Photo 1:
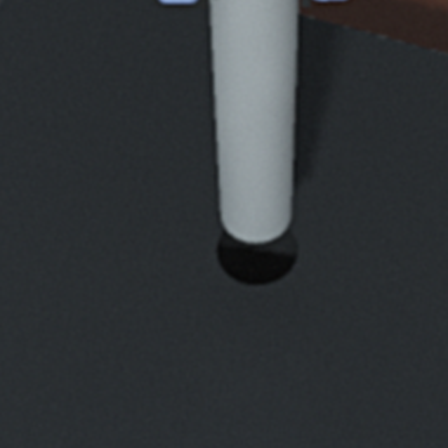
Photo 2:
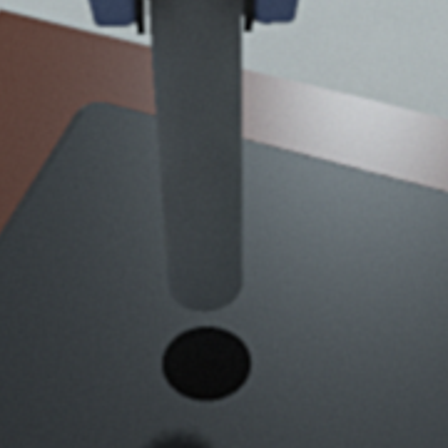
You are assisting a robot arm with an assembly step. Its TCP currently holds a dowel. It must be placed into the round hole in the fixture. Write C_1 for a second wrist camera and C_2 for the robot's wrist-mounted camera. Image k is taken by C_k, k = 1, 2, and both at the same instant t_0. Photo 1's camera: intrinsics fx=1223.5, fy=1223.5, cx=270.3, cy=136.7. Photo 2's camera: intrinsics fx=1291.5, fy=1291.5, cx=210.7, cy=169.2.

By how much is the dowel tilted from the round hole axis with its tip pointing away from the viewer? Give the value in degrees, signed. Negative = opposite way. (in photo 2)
0
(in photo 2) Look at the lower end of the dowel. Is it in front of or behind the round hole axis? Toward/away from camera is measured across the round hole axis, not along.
behind
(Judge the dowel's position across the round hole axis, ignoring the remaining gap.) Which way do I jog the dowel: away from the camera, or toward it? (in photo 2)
toward
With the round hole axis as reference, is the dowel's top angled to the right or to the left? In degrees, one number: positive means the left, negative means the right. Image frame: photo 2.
1
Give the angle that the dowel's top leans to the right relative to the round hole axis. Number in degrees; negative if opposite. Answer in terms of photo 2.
-1
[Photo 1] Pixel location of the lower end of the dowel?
(256, 212)
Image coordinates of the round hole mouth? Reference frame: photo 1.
(257, 250)
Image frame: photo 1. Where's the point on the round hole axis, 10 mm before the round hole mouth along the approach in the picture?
(255, 202)
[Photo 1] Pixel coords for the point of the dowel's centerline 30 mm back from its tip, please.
(254, 28)
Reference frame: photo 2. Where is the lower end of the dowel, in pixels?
(204, 281)
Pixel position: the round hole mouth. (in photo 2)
(206, 362)
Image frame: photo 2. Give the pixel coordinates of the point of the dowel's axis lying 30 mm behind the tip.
(197, 61)
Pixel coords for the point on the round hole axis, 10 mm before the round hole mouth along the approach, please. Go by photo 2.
(205, 306)
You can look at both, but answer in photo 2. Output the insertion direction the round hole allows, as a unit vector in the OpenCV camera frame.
[0.01, 0.68, 0.74]
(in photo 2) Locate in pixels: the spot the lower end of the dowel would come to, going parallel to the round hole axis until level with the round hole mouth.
(206, 345)
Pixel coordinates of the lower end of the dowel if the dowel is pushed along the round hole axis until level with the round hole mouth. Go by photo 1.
(257, 266)
